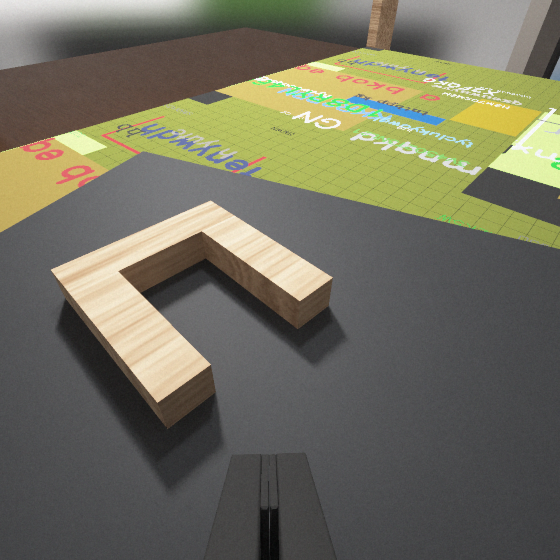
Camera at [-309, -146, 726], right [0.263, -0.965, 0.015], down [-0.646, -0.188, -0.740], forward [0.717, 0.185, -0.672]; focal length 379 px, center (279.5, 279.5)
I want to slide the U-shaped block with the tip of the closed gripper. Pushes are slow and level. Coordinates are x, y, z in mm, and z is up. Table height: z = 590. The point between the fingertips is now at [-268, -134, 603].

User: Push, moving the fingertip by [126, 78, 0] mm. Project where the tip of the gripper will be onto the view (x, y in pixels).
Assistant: [201, 222]

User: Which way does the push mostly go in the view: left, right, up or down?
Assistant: up

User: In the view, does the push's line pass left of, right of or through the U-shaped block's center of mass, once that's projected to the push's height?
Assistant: Right of it

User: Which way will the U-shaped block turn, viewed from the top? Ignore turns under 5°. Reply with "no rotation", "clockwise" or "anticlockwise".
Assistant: anticlockwise

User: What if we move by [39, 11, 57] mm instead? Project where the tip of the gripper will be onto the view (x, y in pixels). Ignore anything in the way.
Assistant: [269, 257]
